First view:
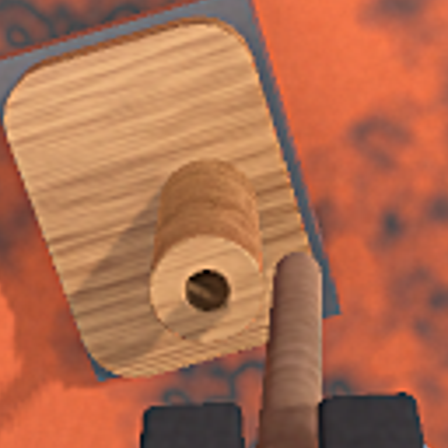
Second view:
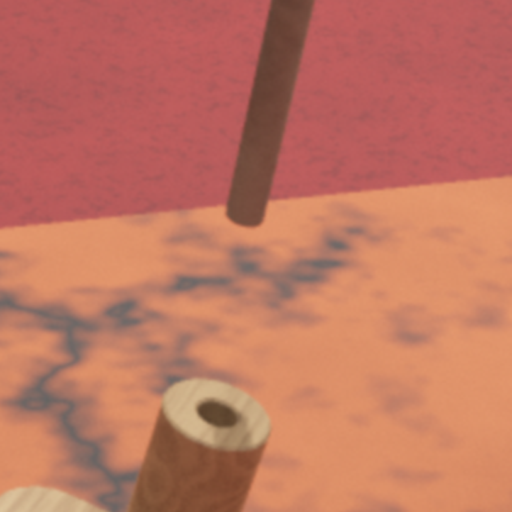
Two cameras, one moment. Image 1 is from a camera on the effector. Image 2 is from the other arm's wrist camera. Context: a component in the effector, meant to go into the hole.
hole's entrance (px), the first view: (206, 291)
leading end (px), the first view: (297, 274)
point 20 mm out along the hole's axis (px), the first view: (205, 351)
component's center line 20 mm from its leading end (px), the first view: (294, 332)
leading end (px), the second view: (244, 216)
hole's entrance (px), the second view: (217, 412)
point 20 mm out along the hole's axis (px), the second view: (255, 303)
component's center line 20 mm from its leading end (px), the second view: (271, 97)
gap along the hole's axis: 23.8 mm
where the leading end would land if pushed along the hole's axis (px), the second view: (202, 345)
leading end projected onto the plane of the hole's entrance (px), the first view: (287, 211)

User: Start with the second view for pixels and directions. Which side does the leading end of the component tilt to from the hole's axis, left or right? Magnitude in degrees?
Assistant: 4.6° right

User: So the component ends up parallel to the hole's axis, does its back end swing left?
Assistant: no

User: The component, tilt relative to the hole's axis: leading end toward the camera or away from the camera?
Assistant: away

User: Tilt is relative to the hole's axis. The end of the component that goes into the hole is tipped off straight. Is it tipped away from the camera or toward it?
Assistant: away

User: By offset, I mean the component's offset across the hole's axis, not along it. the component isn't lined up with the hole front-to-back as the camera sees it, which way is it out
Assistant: back, away from the camera

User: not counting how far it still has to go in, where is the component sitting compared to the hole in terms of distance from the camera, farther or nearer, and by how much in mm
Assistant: farther, 16.1 mm

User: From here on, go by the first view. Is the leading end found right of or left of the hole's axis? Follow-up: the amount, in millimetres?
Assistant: 12.3 mm right
